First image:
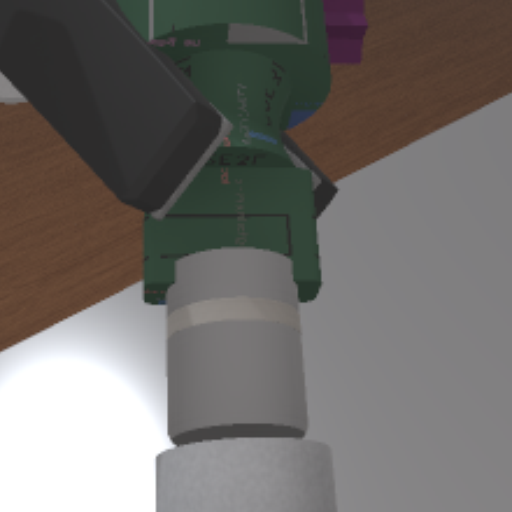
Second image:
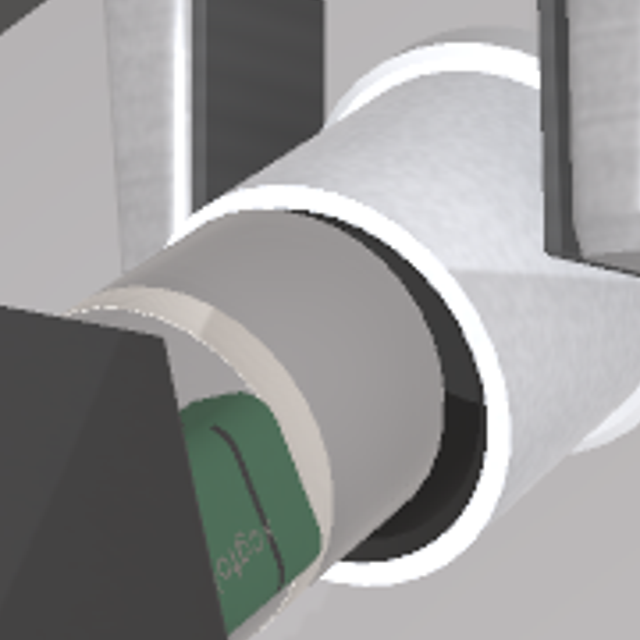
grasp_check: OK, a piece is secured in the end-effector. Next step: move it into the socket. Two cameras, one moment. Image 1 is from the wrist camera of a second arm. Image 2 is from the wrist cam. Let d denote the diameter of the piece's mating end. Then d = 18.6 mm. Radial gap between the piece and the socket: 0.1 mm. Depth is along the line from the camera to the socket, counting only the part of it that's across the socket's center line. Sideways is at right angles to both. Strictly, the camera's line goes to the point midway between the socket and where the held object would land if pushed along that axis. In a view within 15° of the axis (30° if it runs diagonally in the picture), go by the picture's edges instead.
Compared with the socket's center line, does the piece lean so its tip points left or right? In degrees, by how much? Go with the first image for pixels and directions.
0°
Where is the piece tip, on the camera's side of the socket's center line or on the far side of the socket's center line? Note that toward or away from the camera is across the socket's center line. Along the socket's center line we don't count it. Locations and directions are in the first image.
camera's side
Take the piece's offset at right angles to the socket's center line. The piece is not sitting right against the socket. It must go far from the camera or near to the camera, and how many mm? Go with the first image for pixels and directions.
Far from the camera, by 2 mm.
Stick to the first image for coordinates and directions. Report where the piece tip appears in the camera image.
(238, 438)
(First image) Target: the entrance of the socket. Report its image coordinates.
(243, 455)
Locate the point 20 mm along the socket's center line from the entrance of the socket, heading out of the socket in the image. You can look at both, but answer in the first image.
(236, 311)
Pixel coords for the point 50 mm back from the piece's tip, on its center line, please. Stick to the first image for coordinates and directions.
(224, 113)
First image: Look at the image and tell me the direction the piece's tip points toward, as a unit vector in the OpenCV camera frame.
[0.05, 0.89, -0.46]
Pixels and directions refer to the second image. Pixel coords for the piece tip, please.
(299, 364)
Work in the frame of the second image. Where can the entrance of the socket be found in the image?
(318, 386)
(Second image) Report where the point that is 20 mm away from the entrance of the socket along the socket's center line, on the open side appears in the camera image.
(126, 535)
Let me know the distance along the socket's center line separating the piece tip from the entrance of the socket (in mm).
2 mm
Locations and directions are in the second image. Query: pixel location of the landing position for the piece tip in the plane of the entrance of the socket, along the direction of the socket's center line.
(316, 351)
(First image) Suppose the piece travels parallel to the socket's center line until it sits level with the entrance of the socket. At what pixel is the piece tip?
(239, 453)
